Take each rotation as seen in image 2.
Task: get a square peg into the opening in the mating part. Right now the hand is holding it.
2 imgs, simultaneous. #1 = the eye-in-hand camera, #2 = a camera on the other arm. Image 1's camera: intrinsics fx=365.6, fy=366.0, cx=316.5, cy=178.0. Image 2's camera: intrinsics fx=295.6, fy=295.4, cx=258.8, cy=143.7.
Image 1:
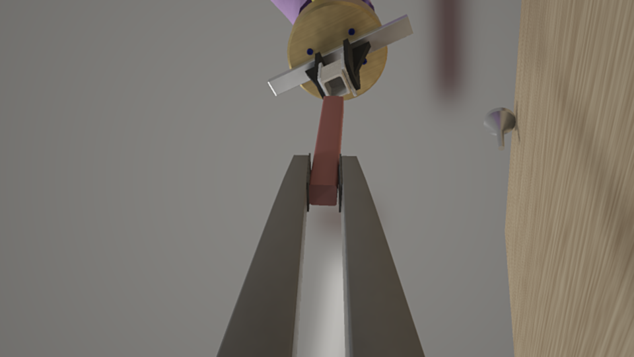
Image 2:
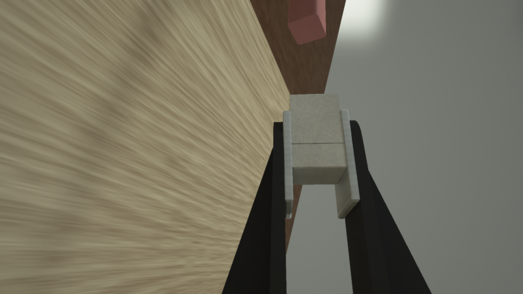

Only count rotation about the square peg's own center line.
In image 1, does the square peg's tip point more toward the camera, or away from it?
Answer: away
